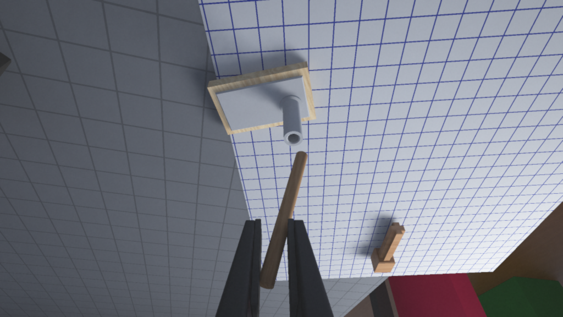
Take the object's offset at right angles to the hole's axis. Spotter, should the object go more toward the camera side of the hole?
No
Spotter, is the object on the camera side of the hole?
Yes
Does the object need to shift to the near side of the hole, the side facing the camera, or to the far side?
far
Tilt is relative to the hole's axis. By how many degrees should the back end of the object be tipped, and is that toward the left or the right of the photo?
15°, toward the right.
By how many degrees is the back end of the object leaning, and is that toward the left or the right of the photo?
15°, toward the left.
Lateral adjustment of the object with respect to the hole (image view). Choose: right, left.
Left
